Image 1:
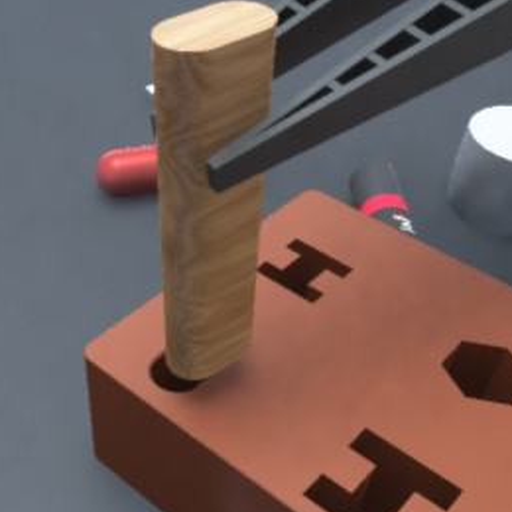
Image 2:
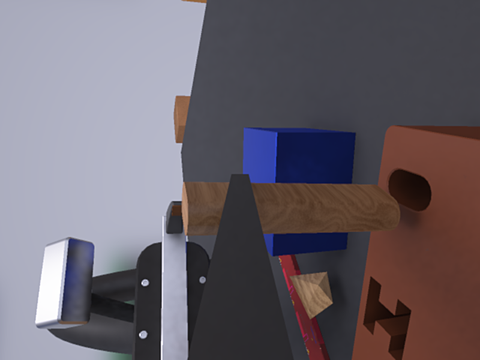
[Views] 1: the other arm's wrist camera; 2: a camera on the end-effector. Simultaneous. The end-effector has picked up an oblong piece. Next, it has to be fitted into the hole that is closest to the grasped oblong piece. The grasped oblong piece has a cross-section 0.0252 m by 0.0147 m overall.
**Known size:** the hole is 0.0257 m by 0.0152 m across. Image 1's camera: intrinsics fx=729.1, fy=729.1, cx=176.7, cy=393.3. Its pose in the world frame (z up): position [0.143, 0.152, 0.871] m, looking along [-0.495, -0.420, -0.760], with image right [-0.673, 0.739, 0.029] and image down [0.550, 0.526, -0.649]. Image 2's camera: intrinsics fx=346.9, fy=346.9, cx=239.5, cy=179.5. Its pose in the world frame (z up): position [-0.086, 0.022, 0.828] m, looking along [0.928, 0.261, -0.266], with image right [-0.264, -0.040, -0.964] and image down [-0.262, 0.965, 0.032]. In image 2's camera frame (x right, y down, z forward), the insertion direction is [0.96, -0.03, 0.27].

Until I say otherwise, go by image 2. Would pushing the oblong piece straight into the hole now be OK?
Not yet. Tilt the oblong piece's rear end 3° down in the image, pivoting on its leading end. Turn it 10° counterclockwise, as seen from its rear end. Shift the oblong piece 6.8 mm up in the image and 4.0 mm closer to the camera. Then push it straight in.
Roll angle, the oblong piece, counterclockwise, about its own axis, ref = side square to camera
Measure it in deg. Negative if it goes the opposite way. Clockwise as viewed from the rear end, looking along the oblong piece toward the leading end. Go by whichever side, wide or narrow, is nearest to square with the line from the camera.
-30
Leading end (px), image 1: (209, 350)
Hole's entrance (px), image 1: (189, 360)
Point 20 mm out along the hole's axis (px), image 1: (192, 309)
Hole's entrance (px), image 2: (406, 189)
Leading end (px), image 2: (380, 206)
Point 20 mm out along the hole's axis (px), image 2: (366, 191)
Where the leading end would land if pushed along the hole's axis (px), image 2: (401, 205)
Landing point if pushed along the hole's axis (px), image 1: (206, 377)
